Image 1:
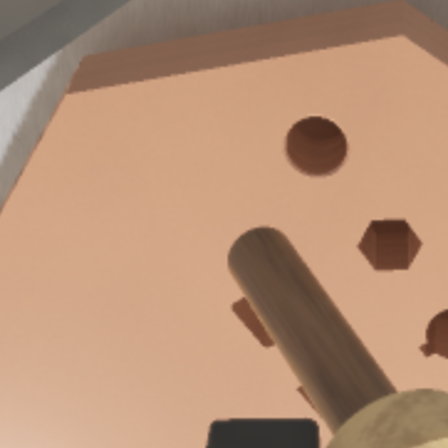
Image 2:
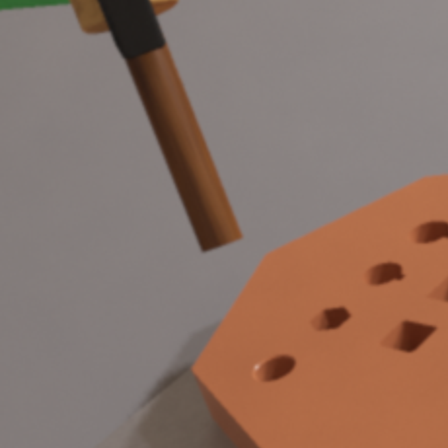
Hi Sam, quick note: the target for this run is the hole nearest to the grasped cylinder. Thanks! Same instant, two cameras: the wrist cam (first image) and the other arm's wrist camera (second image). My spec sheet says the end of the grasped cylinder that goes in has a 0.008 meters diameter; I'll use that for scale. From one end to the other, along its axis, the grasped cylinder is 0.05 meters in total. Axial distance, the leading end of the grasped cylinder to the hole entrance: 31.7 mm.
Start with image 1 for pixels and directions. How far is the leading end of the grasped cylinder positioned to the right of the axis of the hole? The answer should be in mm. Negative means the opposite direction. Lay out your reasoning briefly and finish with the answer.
Tip at (260, 257), hole at (316, 146)
Gap along the axis ≈ 31.7 mm
Pushed straight in, it lands at (277, 140)
Its miss has a component of 39.3 px to the left
Scale that way ≈ 7.43 px/mm
Offset = 39.3 / 7.43 = 5.3 mm
Final answer: -5.3
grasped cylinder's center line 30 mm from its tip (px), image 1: (353, 394)
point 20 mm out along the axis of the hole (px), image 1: (309, 217)
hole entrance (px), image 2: (274, 368)
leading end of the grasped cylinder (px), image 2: (222, 245)
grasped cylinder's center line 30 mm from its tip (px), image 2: (159, 85)
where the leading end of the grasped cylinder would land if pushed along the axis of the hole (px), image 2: (275, 382)
